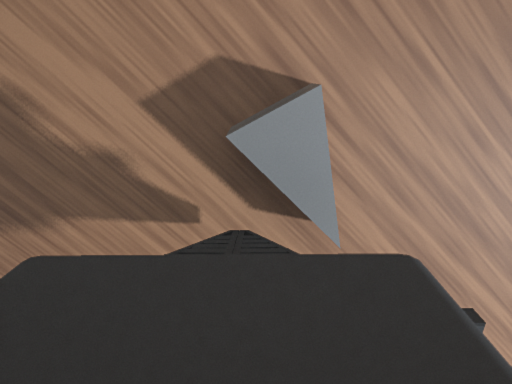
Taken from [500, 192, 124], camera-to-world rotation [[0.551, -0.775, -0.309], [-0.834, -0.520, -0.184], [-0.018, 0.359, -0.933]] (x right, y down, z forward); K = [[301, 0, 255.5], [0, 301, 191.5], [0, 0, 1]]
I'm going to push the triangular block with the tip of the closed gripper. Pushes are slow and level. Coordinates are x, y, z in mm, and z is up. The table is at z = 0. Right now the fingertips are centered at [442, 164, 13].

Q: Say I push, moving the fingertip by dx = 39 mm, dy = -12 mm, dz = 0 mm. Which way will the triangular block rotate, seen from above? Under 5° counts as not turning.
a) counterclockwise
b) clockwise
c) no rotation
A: a
